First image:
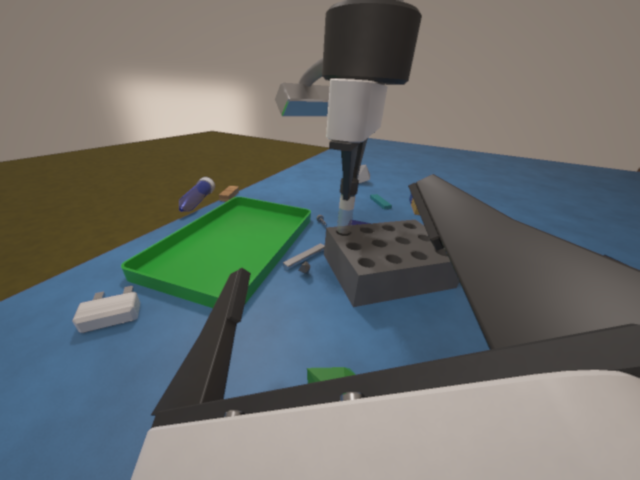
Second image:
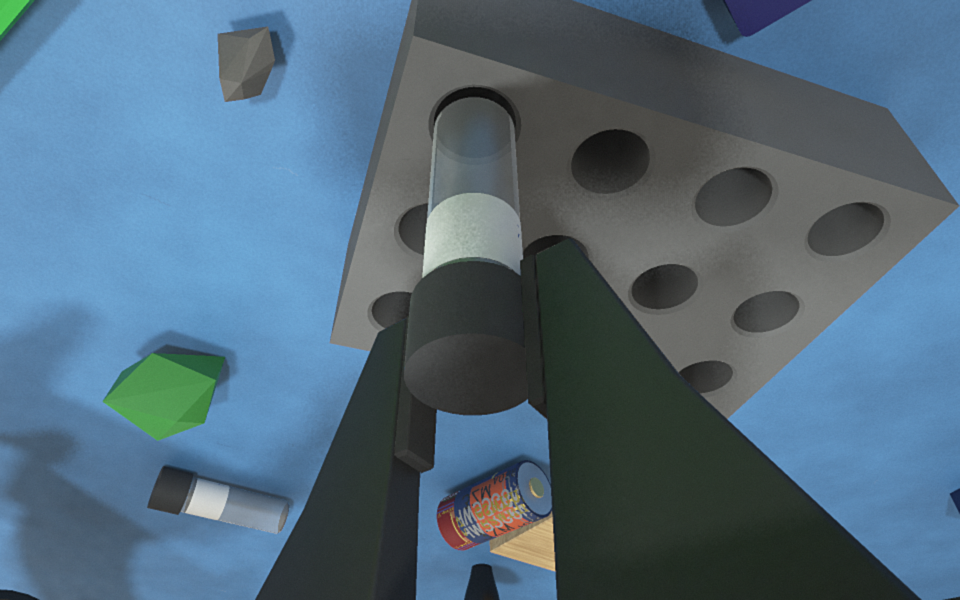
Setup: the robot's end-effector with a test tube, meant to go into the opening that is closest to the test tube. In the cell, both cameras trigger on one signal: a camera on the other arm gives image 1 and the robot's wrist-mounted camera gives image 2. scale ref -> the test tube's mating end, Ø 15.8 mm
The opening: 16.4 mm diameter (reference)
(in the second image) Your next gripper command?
It's lined up and straight, so slide it straight in.
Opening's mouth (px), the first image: [343, 232]
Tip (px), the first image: [343, 230]
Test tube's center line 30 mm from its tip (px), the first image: [346, 206]
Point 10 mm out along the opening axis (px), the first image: [344, 224]
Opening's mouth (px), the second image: [474, 126]
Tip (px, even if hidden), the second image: [474, 130]
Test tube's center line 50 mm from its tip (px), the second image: [473, 323]
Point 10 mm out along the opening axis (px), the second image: [474, 156]
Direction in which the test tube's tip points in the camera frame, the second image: [0.00, -0.74, 0.67]
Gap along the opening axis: 1 mm
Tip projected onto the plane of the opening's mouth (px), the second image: [474, 126]
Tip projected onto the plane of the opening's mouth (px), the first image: [343, 232]
